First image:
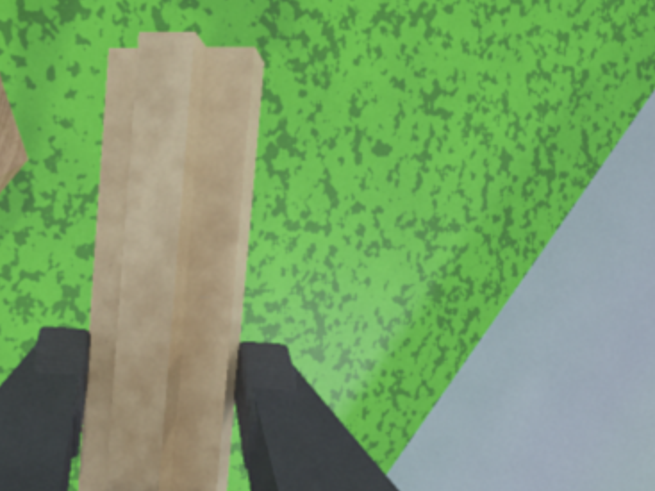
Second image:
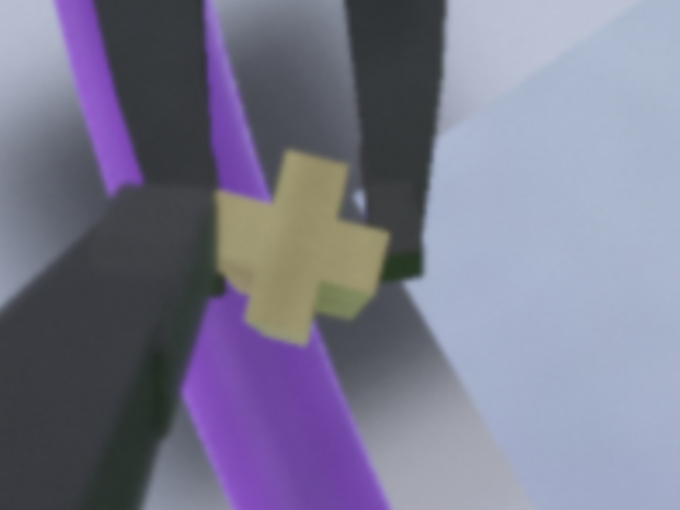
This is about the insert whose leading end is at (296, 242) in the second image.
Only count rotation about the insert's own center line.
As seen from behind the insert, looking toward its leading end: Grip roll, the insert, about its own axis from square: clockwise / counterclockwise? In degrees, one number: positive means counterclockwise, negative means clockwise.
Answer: 19
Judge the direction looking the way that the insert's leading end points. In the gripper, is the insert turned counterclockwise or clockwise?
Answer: counterclockwise
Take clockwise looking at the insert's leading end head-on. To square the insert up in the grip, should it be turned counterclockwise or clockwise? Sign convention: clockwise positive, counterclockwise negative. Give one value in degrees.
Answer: -19
